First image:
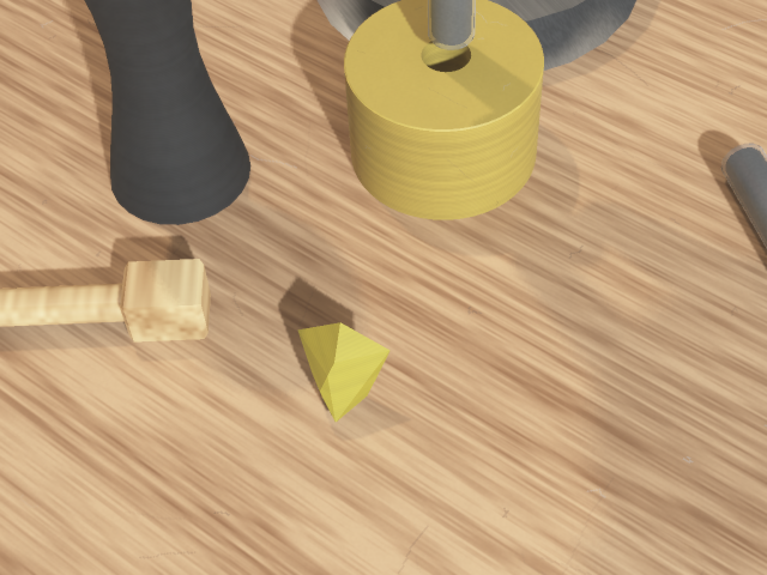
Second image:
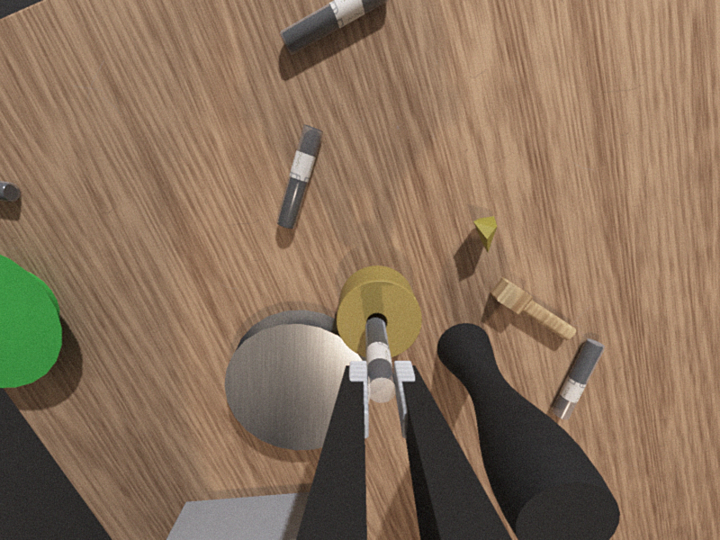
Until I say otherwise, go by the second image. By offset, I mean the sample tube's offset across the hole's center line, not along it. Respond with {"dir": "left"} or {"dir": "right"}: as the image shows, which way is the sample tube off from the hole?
{"dir": "left"}
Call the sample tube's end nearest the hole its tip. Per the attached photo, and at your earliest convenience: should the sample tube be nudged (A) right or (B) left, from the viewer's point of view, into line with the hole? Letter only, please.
A
